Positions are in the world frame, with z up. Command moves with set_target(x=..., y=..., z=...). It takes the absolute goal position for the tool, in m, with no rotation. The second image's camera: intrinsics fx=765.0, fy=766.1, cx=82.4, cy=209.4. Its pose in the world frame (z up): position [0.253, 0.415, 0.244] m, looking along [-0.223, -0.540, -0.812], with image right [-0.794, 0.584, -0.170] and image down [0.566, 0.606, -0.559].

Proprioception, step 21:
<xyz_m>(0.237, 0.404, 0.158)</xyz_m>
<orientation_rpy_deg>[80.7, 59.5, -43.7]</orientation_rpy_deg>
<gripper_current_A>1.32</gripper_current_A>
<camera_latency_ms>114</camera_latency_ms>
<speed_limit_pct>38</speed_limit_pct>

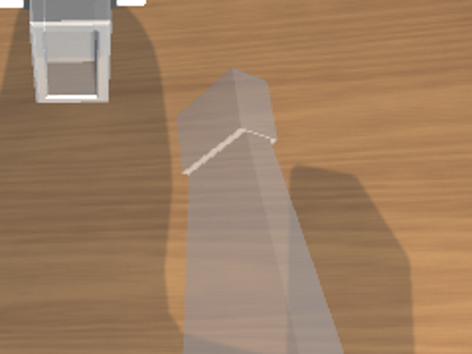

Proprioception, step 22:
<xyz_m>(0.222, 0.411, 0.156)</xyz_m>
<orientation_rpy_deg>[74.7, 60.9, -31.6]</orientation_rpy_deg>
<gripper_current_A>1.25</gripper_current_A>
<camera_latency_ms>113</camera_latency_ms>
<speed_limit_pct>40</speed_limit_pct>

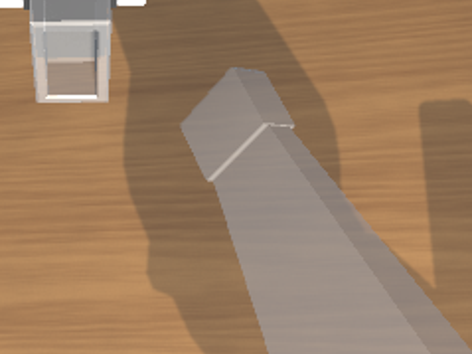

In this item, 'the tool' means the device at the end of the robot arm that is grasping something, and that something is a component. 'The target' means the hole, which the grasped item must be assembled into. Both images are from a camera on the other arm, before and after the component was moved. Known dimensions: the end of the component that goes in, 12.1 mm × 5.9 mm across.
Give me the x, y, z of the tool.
(0.222, 0.411, 0.156)
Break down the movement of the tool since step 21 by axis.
(-0.015, 0.007, -0.002)
